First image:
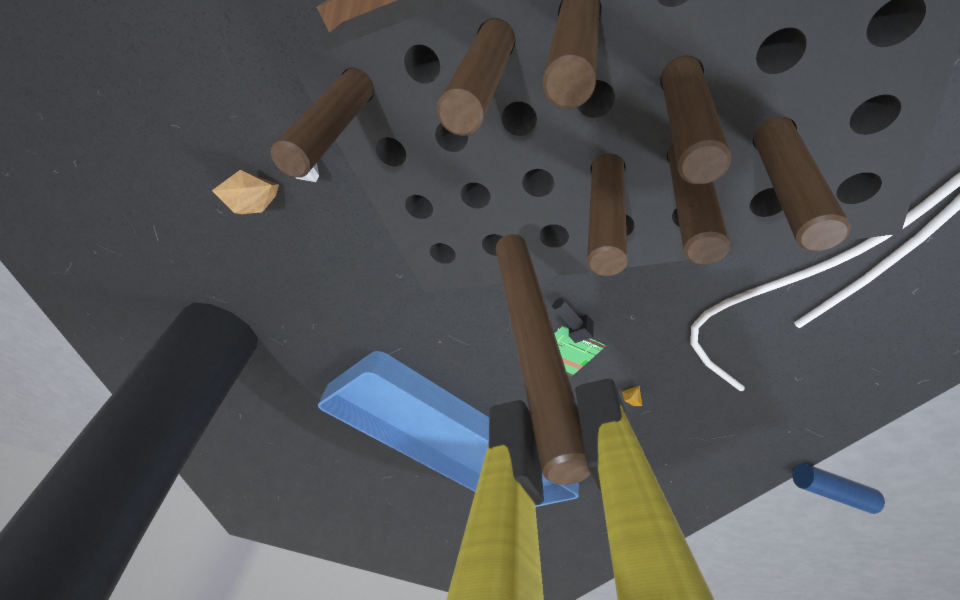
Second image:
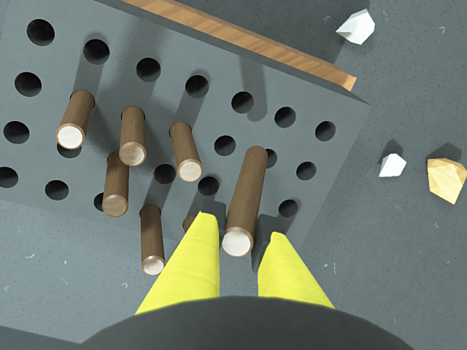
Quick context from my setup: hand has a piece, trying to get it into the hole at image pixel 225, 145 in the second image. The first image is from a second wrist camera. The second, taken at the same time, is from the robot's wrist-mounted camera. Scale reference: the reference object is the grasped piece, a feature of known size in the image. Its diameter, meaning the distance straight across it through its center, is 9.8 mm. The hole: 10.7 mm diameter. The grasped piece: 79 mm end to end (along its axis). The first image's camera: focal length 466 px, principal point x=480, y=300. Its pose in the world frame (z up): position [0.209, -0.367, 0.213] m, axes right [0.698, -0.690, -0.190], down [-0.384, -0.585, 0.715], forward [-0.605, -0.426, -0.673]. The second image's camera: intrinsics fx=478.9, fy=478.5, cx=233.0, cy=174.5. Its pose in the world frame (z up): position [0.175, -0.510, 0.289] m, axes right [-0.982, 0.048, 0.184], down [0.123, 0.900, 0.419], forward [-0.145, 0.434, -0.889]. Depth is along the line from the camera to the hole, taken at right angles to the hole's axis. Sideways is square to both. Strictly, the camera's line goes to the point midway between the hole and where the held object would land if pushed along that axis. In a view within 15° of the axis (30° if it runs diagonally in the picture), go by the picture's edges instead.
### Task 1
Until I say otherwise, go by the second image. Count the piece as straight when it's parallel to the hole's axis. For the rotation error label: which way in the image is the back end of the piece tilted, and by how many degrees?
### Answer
Left, 14°
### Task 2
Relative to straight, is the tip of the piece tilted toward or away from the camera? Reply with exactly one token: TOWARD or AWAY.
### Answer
AWAY
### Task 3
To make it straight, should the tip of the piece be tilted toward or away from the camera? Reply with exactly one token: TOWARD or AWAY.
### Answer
TOWARD
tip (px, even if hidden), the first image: x=510, y=246
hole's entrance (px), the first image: x=538, y=183
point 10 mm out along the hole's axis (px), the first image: x=534, y=200
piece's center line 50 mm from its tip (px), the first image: x=540, y=360
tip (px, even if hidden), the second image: x=256, y=155
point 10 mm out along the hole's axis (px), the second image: x=228, y=153
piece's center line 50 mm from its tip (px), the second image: x=245, y=202
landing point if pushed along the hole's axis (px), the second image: x=246, y=137
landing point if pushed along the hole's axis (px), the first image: x=520, y=205
